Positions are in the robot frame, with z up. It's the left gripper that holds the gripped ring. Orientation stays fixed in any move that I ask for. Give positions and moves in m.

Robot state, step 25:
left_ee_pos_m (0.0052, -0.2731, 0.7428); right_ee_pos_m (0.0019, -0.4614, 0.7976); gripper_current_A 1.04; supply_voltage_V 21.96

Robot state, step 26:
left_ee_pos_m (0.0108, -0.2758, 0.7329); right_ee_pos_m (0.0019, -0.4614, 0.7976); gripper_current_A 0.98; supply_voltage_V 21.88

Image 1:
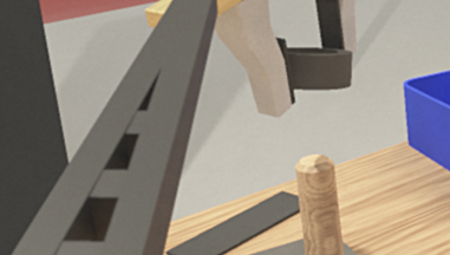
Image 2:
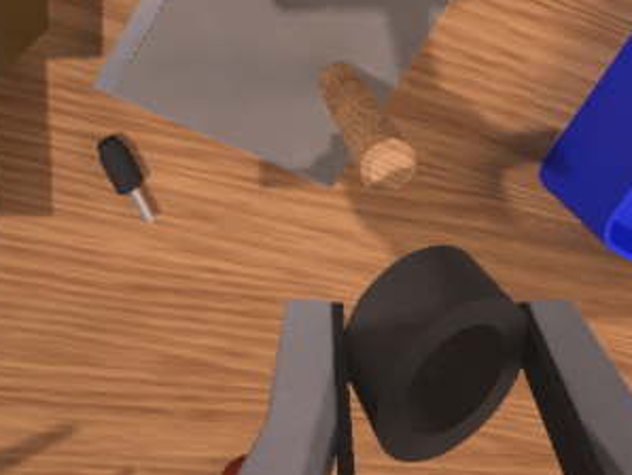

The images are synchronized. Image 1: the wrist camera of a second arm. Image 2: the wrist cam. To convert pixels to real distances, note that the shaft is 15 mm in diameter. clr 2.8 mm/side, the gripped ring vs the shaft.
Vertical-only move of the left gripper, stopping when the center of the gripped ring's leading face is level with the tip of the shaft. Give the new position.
(0.0108, -0.2758, 0.6996)

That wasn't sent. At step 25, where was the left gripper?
(0.0052, -0.2731, 0.7428)

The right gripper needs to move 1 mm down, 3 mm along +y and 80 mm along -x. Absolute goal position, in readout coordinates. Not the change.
(-0.0781, -0.4584, 0.7966)
